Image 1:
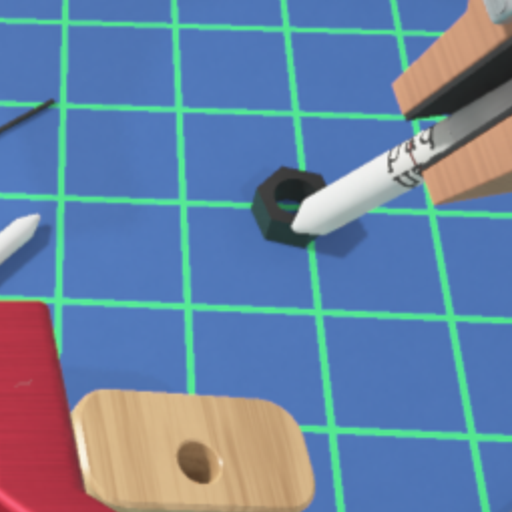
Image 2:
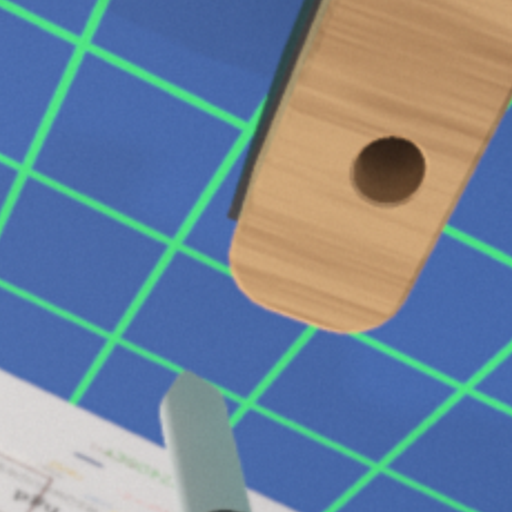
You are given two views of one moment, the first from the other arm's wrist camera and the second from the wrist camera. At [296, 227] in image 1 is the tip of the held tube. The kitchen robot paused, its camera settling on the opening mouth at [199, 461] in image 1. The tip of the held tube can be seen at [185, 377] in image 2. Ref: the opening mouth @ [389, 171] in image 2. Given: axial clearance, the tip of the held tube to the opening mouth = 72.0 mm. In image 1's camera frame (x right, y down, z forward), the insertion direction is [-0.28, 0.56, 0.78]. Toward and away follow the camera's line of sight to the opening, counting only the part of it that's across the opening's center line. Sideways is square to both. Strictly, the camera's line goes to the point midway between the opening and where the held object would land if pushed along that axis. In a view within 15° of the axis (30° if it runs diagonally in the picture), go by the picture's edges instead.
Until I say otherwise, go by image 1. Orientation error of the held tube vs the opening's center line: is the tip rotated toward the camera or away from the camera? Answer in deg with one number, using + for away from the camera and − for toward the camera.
8
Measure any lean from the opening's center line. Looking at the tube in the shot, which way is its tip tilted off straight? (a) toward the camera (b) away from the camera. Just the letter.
b
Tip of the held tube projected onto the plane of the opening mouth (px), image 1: [161, 383]
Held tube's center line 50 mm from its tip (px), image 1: [458, 137]
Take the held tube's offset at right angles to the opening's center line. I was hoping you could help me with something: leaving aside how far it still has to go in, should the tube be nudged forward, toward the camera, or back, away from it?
forward
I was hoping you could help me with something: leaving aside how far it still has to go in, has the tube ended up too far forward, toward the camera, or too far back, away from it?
back
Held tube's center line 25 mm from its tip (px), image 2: [209, 486]
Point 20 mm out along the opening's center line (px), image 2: [382, 223]
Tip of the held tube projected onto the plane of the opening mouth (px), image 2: [252, 160]
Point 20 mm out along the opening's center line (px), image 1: [235, 426]
